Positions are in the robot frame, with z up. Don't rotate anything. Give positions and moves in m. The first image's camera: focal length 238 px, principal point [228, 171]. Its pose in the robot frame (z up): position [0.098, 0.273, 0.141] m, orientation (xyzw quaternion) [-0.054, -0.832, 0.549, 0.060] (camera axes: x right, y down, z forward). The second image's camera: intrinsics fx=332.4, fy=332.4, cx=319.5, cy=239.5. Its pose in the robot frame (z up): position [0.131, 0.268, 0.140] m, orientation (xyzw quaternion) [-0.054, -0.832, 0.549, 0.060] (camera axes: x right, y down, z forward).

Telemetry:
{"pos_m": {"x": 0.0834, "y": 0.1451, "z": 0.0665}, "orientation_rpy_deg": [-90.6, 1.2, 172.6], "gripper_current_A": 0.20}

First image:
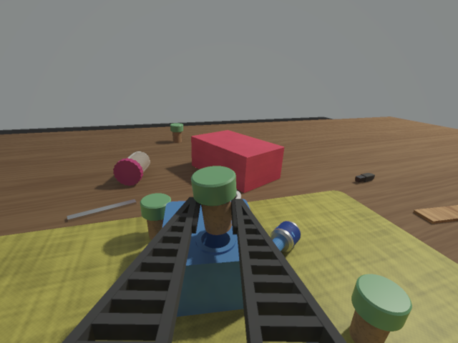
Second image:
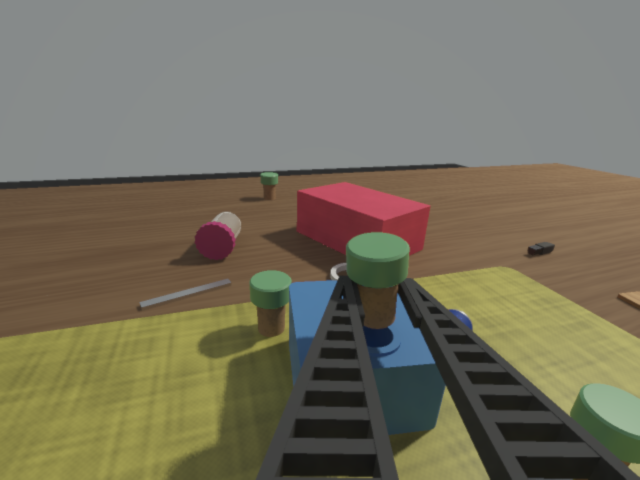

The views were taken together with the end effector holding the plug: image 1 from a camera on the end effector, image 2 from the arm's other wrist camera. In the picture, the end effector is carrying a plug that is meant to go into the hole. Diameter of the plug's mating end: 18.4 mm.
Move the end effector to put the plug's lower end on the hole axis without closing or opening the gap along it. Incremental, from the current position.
{"x": 0.0018, "y": 0.0034, "z": 0.0000}

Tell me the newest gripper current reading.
0.20 A

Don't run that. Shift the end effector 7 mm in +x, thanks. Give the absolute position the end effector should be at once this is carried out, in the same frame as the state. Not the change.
{"x": 0.0904, "y": 0.1451, "z": 0.0665}
